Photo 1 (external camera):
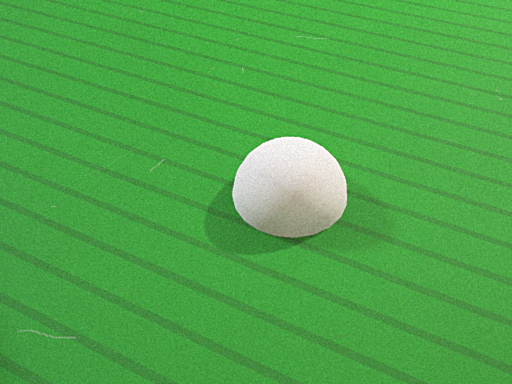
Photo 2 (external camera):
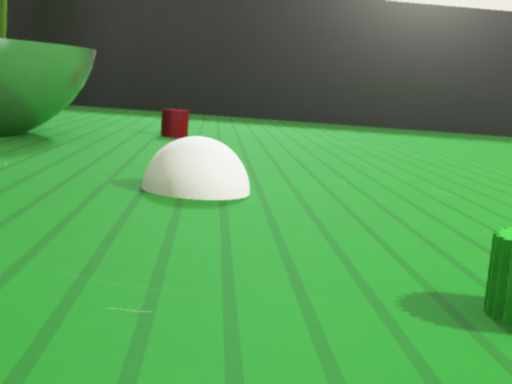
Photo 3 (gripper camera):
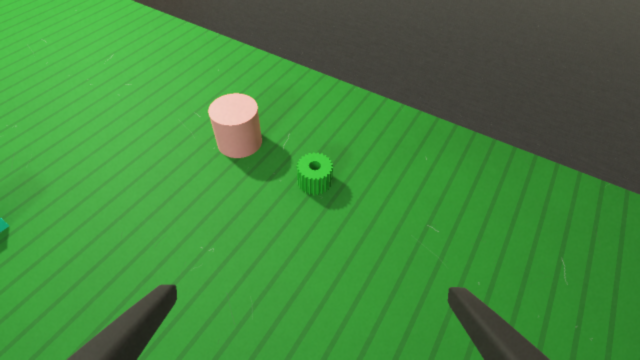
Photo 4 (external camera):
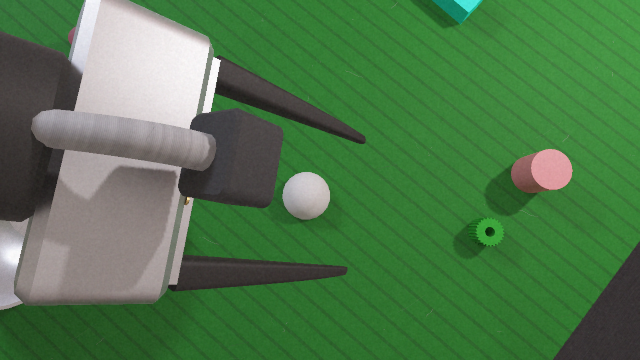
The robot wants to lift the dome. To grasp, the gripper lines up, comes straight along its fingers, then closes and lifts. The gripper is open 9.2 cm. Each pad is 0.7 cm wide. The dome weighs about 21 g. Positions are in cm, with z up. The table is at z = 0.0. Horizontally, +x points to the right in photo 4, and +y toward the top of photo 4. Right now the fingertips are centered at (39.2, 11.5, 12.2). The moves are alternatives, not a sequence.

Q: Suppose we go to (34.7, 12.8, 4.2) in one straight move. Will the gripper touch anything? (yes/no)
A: no

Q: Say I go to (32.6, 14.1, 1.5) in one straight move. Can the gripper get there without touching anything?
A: Yes

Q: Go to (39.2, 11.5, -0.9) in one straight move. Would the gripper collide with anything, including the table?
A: Yes.
